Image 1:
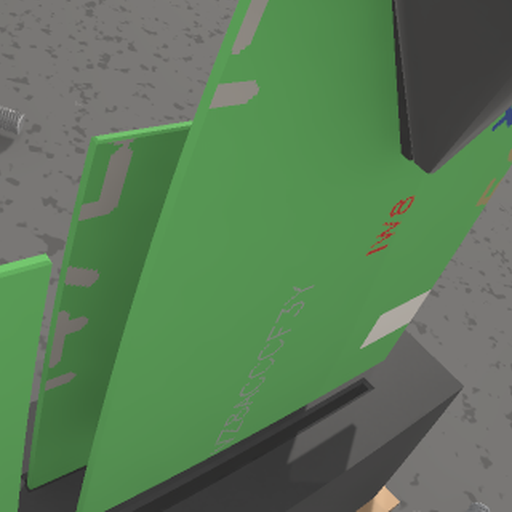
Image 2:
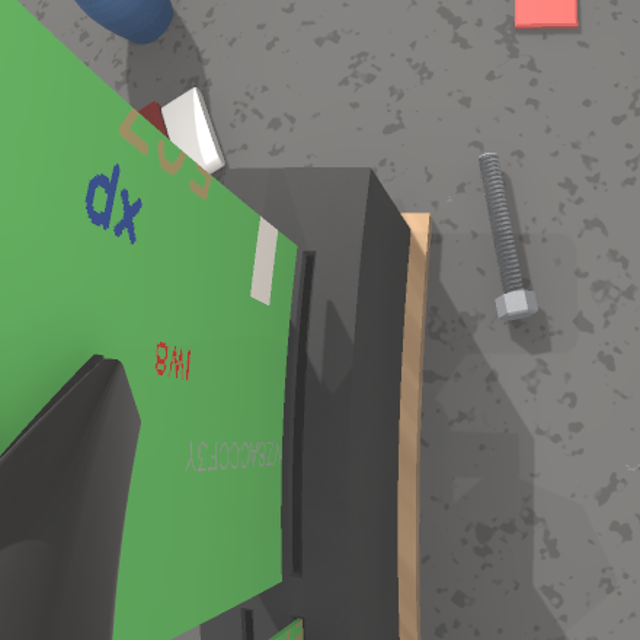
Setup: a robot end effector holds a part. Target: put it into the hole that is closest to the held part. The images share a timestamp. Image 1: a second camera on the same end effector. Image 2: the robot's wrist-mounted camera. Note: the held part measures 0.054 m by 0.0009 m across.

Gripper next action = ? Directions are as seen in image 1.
It's lined up and straight, so push it straight in.
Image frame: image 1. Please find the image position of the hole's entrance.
(240, 457)
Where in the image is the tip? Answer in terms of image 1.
(253, 430)
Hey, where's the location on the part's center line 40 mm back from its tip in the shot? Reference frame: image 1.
(380, 198)
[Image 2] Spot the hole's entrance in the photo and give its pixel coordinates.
(297, 413)
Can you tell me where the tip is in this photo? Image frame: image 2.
(281, 412)
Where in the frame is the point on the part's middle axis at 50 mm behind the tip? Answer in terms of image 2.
(91, 389)
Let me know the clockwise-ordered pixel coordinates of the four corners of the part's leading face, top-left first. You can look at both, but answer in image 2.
(291, 254), (296, 254), (282, 572), (277, 572)
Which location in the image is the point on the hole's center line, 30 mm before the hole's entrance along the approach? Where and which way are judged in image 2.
(216, 405)
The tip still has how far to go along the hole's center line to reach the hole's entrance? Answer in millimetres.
6.8 mm
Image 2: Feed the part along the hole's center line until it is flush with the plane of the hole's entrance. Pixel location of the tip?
(296, 414)
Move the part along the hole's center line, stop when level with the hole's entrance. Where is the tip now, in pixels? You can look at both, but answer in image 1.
(239, 457)
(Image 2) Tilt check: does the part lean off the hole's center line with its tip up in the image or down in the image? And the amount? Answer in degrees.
0°
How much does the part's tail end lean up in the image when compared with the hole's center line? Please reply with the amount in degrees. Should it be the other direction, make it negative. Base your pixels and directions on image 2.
0
